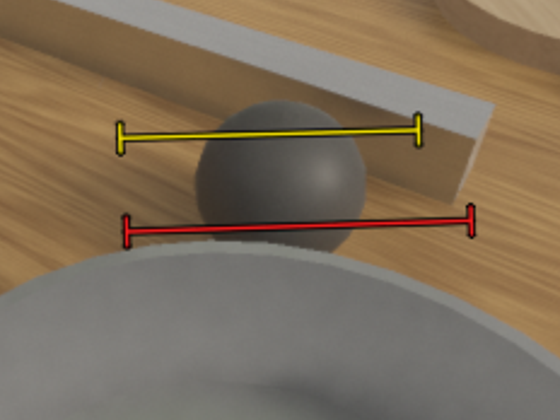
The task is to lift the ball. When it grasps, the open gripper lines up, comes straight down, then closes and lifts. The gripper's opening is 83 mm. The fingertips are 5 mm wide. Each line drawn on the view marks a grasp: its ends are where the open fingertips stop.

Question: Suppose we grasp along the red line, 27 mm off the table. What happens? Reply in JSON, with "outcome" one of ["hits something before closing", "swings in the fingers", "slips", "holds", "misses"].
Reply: {"outcome": "slips"}
